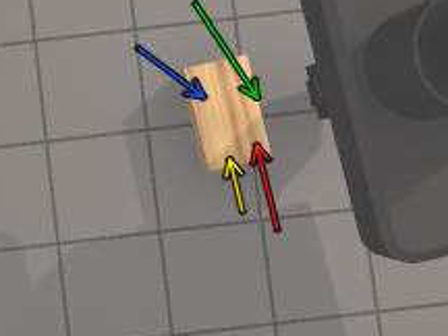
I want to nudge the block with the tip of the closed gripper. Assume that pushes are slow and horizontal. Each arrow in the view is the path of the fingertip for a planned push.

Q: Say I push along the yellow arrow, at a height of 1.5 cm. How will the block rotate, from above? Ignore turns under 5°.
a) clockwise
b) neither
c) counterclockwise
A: b
